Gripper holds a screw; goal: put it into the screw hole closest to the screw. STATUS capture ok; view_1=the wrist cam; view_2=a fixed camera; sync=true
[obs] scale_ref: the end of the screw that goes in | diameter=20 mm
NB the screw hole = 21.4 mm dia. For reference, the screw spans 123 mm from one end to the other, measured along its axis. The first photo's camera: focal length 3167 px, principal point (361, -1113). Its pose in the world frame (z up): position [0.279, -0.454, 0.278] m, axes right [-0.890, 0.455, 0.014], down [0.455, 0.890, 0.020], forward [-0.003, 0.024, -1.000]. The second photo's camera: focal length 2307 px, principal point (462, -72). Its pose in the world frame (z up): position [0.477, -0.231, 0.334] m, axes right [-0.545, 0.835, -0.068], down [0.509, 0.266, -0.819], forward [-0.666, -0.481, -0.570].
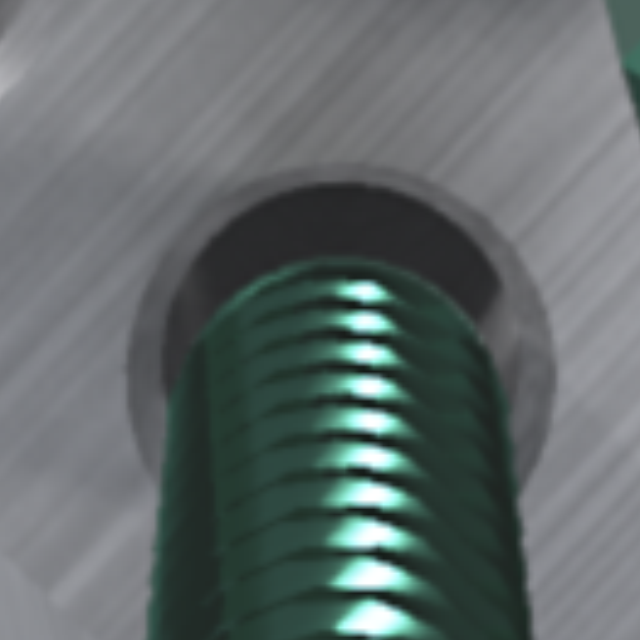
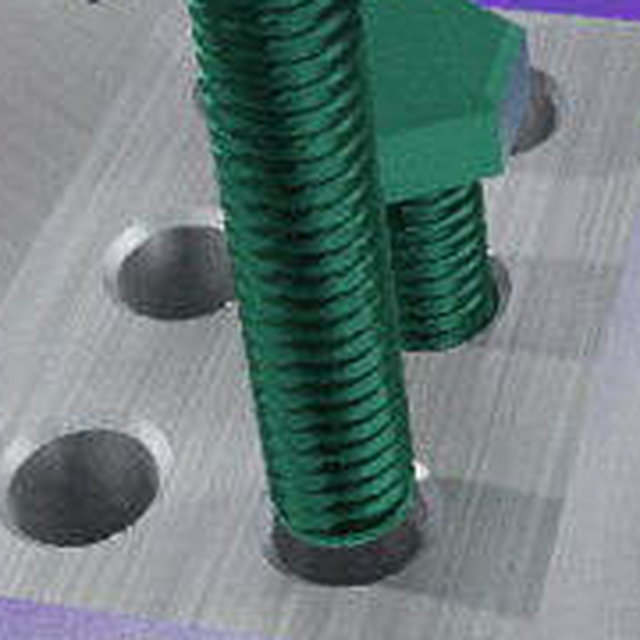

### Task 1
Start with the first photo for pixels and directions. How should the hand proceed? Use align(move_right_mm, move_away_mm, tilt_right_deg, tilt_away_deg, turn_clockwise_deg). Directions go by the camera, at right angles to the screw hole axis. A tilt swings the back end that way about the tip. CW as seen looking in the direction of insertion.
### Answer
align(0.2, -0.2, 0, 0, 0)
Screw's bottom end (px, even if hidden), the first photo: (338, 419)
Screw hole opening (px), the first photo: (341, 377)
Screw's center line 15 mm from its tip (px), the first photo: (340, 563)
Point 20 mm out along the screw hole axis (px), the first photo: (344, 563)
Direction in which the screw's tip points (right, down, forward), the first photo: [-0.01, -0.02, 1.00]
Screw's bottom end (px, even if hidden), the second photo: (344, 492)
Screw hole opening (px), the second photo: (348, 514)
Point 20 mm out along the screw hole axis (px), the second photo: (333, 410)
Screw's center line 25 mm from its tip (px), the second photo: (325, 359)
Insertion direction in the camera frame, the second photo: [0.07, 0.82, 0.57]
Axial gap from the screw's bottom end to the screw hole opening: 4.6 mm
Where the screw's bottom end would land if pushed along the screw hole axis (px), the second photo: (347, 516)
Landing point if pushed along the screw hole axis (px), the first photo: (337, 380)
